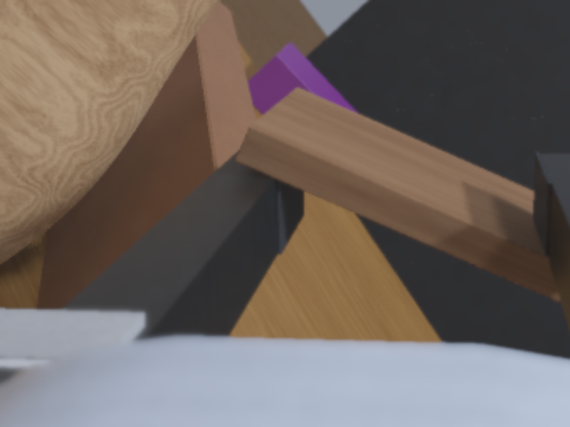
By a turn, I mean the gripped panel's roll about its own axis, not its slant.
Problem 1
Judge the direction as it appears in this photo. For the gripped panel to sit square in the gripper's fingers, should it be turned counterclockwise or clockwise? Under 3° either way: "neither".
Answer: Counterclockwise
